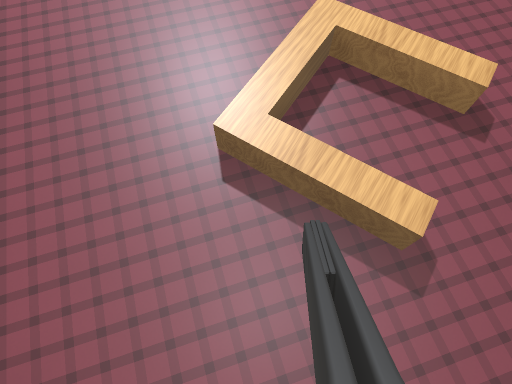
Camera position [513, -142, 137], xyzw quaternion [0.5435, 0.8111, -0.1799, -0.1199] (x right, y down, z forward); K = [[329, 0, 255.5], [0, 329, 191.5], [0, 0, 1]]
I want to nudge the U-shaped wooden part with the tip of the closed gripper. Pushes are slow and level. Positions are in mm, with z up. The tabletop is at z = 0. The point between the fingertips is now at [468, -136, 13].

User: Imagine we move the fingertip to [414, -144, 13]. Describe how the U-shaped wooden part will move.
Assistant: It slides along with almost no turn.

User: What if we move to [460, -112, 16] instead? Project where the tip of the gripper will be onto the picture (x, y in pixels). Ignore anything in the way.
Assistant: [381, 234]

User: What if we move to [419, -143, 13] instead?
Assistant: [334, 134]
